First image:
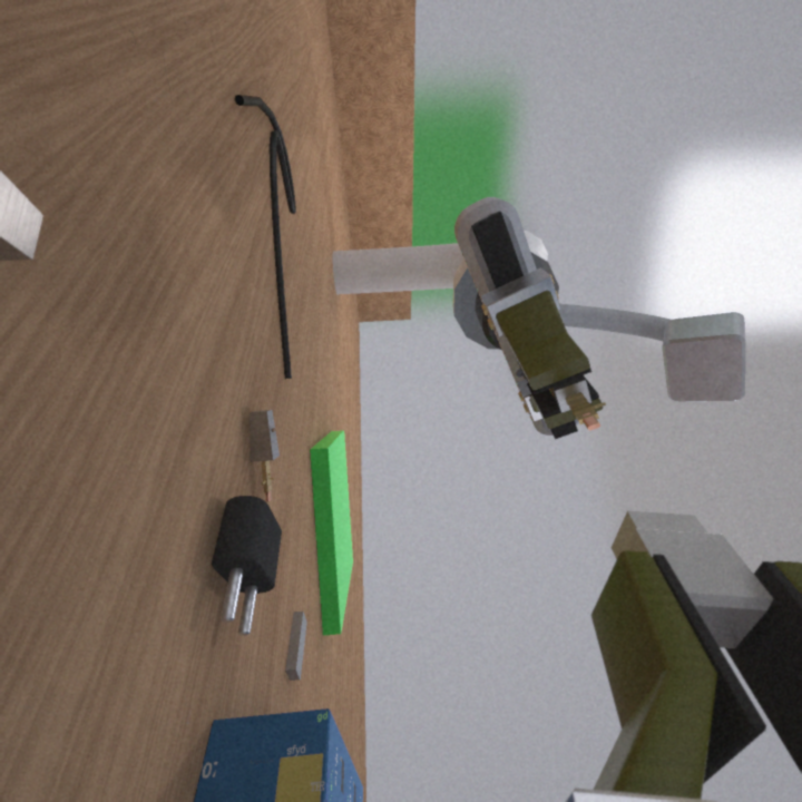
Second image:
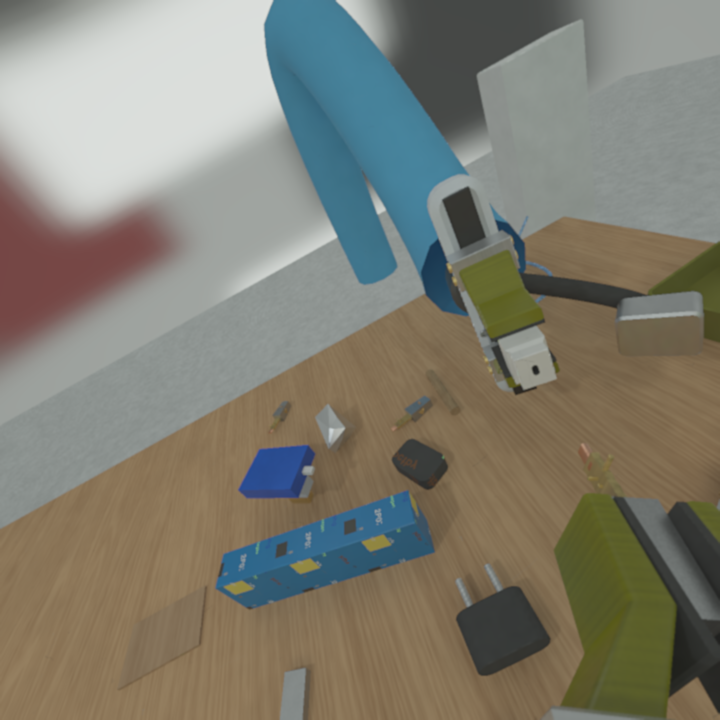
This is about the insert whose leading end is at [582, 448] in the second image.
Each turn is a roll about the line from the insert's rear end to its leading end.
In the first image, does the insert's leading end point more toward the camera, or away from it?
Toward
